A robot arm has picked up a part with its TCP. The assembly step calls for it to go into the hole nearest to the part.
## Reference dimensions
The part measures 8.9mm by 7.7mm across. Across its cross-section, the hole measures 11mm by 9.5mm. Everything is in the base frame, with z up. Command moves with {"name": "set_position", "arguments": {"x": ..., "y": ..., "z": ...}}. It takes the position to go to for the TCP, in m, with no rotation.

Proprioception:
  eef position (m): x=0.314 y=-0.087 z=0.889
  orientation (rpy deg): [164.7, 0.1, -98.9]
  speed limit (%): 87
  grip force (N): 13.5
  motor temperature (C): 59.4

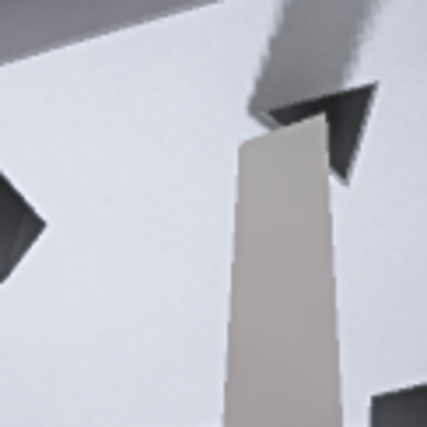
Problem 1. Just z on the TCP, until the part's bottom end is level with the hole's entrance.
{"name": "set_position", "arguments": {"x": 0.314, "y": -0.087, "z": 0.886}}

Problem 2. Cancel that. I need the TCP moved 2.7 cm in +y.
{"name": "set_position", "arguments": {"x": 0.314, "y": -0.060, "z": 0.889}}
